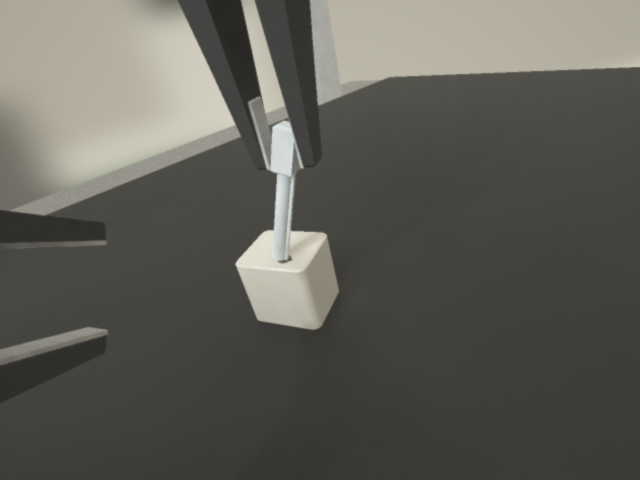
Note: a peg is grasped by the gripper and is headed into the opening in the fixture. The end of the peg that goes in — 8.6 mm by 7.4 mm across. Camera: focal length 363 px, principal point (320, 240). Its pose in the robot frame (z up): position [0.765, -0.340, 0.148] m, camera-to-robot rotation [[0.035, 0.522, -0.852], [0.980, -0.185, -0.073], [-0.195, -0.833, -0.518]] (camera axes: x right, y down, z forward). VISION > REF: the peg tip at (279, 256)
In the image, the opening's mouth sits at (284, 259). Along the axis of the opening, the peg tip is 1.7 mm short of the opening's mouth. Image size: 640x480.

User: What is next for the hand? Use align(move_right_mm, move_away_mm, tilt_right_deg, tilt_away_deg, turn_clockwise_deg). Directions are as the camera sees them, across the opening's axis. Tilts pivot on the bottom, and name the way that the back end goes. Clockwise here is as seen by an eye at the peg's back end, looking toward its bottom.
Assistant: align(2.2, -1.5, -17, 6, 1)

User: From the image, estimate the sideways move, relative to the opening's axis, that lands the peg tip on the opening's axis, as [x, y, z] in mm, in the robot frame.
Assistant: [1.0, 2.5, 0.0]

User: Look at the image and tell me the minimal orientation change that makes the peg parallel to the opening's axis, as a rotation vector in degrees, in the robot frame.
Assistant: [18, -2, 0]
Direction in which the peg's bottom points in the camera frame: [-0.12, 0.83, 0.54]
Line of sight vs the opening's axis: 57°
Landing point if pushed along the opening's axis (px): (280, 258)
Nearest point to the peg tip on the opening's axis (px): (283, 256)
